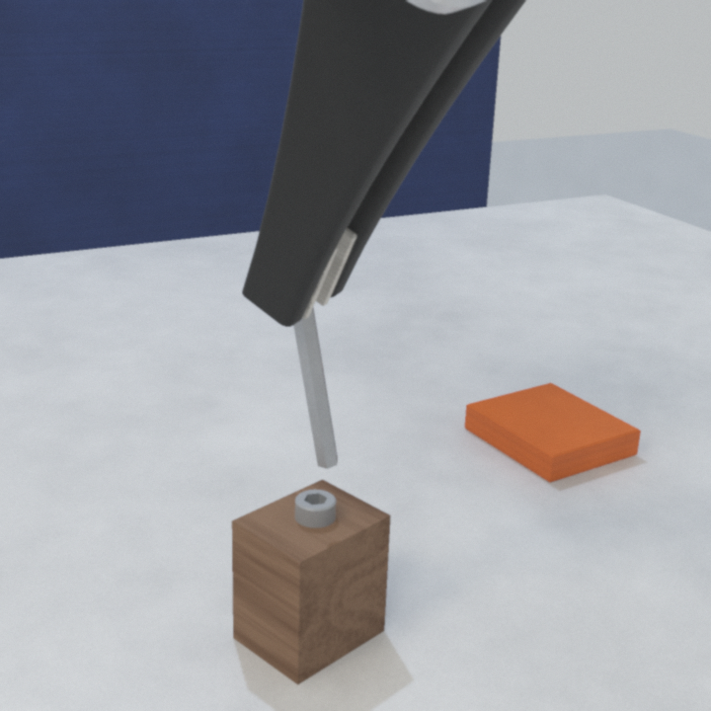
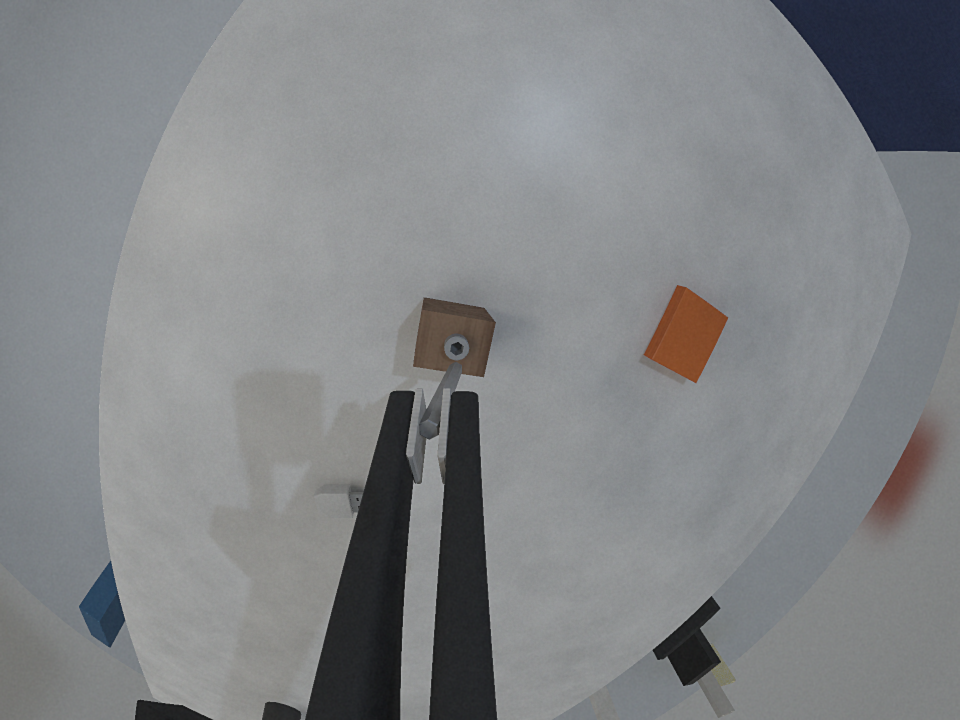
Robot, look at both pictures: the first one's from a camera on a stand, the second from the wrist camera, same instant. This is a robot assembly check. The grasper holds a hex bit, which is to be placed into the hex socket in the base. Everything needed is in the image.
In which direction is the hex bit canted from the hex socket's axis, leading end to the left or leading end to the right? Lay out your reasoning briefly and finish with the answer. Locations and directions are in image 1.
Leading end at (328, 463)
30 mm back along its center line: (309, 354)
If it were straight, that would be at (331, 346)
The difference has a component of 21.1 px to the left
At about 4.42 px/mm, that's 21.1 / 4.42 = 4.8 mm
Its tail end leans asin(4.8 / 30) = 9° that way, so its leading end points to the right
Final answer: Right
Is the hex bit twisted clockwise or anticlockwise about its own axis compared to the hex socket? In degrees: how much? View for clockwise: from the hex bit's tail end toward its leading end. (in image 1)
Anticlockwise, 12°
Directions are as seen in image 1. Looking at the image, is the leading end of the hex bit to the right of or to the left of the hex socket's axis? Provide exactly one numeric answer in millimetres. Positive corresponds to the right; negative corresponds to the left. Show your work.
Leading end at (328, 463), hex socket at (315, 499)
Gap along the axis ≈ 11.9 mm
Pushed straight in, it lands at (326, 506)
Its miss has a component of 11.3 px to the right
Scale that way ≈ 4.09 px/mm
Offset = 11.3 / 4.09 = 2.8 mm
Final answer: 2.8
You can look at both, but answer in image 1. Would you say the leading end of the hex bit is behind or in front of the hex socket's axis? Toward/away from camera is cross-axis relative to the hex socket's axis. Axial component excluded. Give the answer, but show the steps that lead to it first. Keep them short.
Image 1: leading end at (328, 463), hex socket at (315, 499)
Image 2: leading end at (455, 368), hex socket at (456, 348)
Let g be the gap along the axis, d the offset away from image 1's camera, and s the offset to the right in image 1
s ≈ 2.8 mm
In image 1 it looks 8.5 mm out along the axis: 0.86 g + 0.51 d = 8.5
In image 2 it looks -2.1 mm across the axis (right is positive): 0.93 d + 0.37 s = -2.1
Solving: g = 11.9 mm, d = -3.4 mm
Final answer: In front
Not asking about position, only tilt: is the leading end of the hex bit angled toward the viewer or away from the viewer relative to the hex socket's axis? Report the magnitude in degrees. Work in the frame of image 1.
Away, 6°
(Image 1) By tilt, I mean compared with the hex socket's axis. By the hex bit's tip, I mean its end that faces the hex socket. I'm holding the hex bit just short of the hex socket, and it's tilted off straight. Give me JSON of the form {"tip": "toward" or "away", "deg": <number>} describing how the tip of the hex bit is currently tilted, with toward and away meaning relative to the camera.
{"tip": "away", "deg": 6}
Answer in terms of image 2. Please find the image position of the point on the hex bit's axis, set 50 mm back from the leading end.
(433, 418)
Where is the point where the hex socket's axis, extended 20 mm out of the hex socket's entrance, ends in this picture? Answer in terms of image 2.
(460, 364)
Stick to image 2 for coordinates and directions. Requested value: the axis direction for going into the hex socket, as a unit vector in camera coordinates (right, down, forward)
[-0.13, -0.30, 0.95]
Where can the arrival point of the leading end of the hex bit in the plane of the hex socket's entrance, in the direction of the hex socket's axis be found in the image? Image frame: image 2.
(454, 358)
